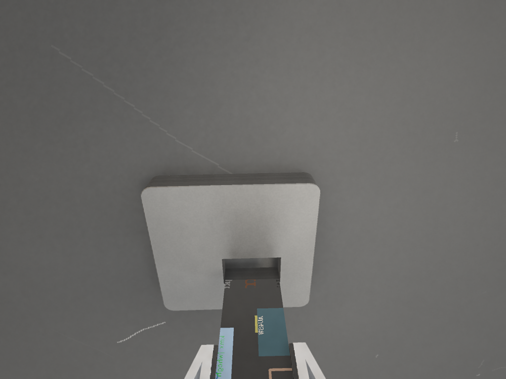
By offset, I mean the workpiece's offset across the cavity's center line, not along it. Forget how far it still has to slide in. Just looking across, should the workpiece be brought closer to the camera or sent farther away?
closer
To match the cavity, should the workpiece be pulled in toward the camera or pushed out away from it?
Pulled in
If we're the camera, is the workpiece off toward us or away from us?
away from us
